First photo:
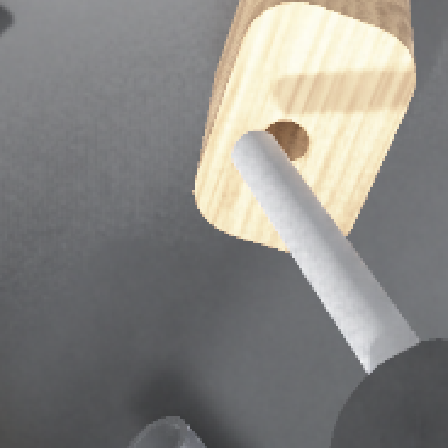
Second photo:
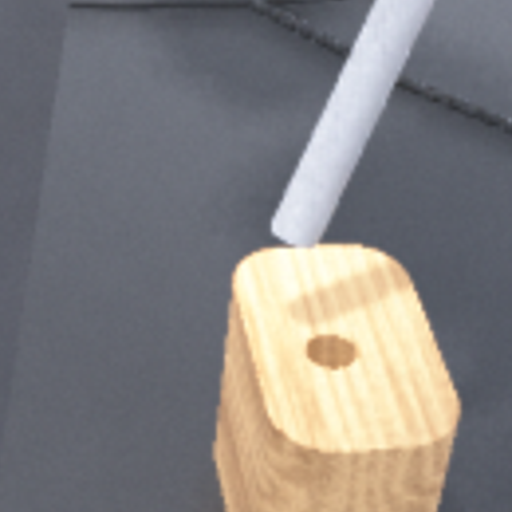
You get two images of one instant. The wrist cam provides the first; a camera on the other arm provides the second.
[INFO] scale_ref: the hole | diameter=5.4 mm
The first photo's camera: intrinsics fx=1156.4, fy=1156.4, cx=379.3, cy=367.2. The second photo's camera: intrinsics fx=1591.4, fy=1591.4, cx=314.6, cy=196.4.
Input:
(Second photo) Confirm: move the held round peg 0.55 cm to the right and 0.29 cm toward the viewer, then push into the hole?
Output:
No. Tilt the held round peg's back end 16 degrees to the left and 16 degrees toward the viewer, pivoting on its tip. Then make that move, and guide it straight in.
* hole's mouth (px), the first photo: [285, 143]
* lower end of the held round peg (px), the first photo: [254, 152]
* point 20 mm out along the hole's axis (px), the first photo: [276, 246]
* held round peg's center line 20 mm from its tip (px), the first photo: [324, 254]
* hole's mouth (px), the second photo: [331, 348]
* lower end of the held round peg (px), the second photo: [293, 235]
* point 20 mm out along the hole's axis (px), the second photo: [357, 191]
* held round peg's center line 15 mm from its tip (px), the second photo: [355, 104]
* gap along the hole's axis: 1.14 cm
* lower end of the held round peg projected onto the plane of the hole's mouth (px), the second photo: [281, 322]
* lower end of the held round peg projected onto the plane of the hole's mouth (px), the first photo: [261, 97]
